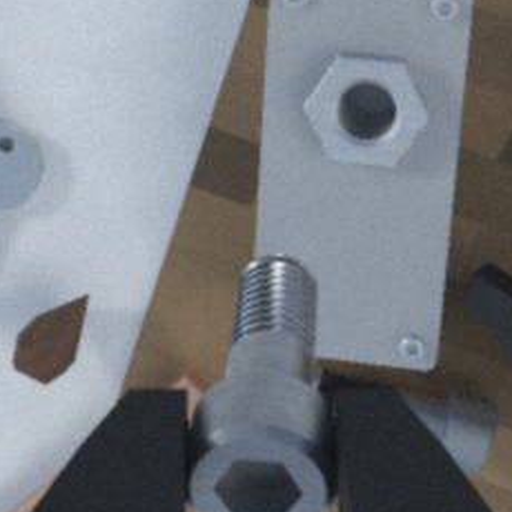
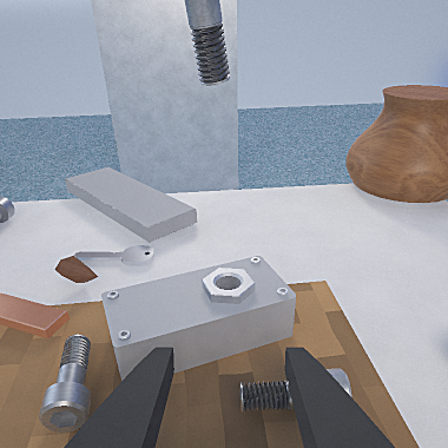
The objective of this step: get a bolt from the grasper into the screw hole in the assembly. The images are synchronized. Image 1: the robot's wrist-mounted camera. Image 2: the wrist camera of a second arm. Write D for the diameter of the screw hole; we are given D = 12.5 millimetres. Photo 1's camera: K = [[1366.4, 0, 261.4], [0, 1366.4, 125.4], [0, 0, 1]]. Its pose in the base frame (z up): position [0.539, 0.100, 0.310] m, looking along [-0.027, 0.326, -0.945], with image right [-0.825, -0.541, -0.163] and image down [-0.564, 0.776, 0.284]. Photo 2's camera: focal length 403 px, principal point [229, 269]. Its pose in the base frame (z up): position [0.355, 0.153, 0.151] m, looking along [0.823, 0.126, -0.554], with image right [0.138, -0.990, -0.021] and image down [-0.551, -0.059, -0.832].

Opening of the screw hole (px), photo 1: [366, 113]
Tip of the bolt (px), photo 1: [278, 286]
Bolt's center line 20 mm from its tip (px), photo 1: [270, 370]
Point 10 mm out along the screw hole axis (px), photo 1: [361, 126]
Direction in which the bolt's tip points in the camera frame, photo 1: [0.07, -0.46, 0.89]
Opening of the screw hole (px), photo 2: [228, 280]
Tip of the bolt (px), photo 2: [215, 80]
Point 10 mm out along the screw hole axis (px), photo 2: [227, 263]
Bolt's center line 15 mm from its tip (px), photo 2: [207, 35]
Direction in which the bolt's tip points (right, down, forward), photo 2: [0.15, 0.72, 0.68]
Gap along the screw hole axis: 89.7 mm
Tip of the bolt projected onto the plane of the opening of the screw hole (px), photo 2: [222, 276]
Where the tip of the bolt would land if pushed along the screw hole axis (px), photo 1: [343, 116]

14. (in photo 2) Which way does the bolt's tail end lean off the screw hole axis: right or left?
Left

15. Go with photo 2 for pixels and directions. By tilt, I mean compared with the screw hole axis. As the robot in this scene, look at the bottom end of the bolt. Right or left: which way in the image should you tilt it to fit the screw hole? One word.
left

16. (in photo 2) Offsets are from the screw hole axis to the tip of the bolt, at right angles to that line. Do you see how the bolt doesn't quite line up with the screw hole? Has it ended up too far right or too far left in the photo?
It's ended up too far left.

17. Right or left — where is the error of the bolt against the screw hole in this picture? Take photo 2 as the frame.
Left

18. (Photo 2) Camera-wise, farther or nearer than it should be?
Farther

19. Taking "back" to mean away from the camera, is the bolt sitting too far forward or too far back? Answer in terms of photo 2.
too far back

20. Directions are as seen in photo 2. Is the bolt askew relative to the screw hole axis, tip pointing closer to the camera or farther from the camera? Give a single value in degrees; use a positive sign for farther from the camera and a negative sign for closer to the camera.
9

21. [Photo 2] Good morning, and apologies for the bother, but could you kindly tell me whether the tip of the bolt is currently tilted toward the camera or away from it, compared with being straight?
Away

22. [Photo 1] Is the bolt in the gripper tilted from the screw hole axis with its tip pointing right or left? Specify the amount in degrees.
8 deg left

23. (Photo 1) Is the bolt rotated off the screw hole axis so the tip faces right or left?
Left

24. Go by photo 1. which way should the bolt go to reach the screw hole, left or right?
right

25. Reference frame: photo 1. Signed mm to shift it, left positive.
-4.2 mm
